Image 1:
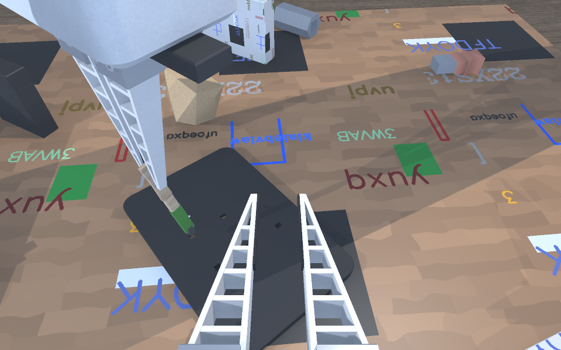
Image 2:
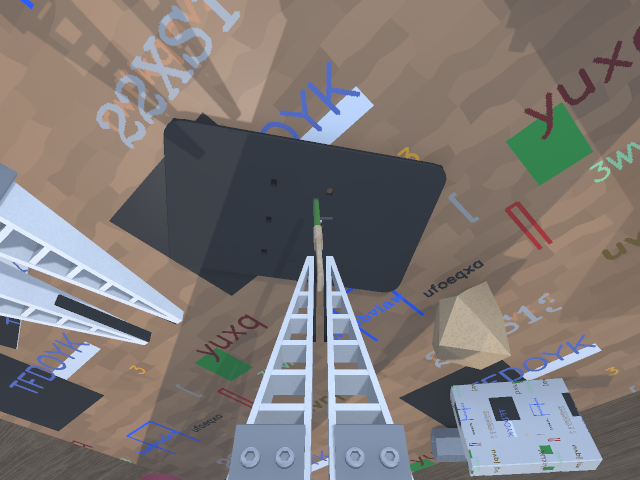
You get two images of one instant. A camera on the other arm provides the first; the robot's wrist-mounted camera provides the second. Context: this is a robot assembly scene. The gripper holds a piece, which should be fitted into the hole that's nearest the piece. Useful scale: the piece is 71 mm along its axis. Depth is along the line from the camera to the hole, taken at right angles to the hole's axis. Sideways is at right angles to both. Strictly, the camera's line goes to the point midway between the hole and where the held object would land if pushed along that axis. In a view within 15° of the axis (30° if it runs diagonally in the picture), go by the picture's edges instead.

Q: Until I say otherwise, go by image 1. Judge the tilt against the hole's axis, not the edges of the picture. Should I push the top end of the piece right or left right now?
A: Right
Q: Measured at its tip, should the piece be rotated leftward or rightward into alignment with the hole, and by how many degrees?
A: Leftward, 10°
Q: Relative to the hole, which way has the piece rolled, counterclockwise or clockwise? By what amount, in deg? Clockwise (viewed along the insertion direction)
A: Can't tell exactly from this view: probably between 5° clockwise and 31° counterclockwise. I'd look again from closer, or from another side.
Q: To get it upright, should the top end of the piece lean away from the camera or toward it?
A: away
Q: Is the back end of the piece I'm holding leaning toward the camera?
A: Yes.
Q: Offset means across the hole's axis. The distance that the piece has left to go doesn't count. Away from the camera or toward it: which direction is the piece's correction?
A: Away from the camera.
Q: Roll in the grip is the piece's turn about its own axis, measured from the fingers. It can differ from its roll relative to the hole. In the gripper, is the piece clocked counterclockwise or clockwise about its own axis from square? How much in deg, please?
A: Can't tell exactly from this view: probably between 31° clockwise and 5° counterclockwise. I'd look again from closer, or from another side.
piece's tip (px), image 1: x=192, y=233
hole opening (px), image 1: x=192, y=235
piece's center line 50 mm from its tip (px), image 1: x=161, y=189
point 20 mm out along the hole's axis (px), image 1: x=186, y=217
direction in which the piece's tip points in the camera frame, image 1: [0.14, 0.57, 0.81]
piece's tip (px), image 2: x=315, y=201
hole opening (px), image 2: x=329, y=191
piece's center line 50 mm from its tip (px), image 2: x=318, y=253
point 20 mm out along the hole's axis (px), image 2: x=330, y=214
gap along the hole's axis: 13.5 mm
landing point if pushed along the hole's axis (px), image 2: x=315, y=186
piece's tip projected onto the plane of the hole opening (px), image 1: x=196, y=244
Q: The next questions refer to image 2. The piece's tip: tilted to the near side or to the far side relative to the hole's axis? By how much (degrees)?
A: far side, 10°
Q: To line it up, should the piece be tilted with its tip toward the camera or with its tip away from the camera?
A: Tilt it 10° with its tip toward the camera.
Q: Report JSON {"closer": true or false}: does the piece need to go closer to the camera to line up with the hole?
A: {"closer": false}
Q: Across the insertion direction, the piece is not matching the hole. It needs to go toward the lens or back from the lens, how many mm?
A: Back from the lens, 3.3 mm.
